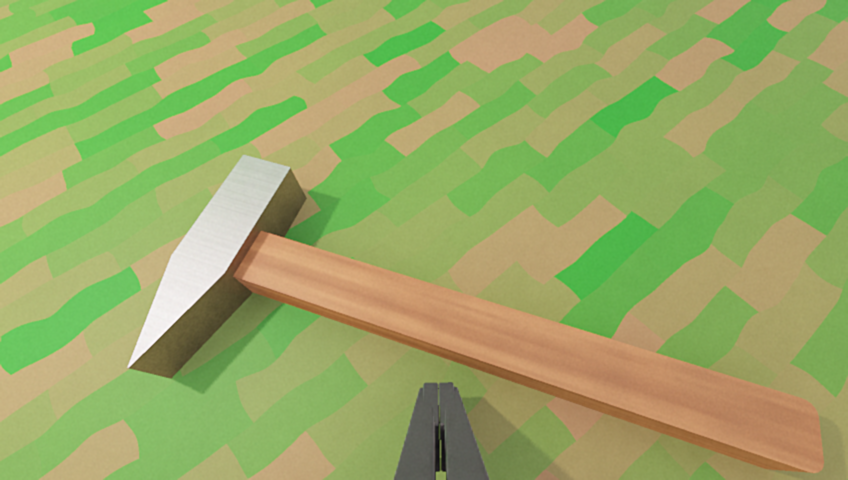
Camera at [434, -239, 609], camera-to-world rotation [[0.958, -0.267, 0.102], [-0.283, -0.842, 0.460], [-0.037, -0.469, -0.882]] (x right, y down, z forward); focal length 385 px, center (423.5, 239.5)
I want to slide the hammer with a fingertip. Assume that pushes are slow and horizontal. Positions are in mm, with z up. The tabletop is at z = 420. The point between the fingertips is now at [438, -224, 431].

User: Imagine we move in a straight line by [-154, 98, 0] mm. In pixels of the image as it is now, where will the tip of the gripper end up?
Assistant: [89, 296]

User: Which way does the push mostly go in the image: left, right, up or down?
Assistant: left

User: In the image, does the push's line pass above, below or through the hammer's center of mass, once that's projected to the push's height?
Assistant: Below it

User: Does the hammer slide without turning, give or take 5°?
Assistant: No
